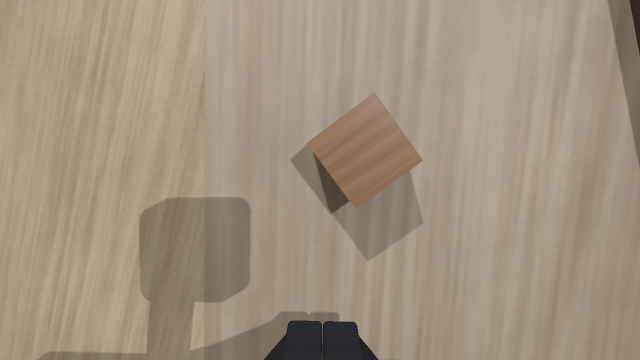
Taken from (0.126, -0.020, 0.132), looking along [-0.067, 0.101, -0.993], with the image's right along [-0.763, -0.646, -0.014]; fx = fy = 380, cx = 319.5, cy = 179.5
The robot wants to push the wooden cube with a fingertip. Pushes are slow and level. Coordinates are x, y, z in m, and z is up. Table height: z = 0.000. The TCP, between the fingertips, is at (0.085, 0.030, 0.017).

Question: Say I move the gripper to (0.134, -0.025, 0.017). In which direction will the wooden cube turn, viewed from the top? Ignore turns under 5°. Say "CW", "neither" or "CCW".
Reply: CW

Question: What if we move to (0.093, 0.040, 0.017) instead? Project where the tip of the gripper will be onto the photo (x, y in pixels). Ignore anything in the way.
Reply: (285, 343)
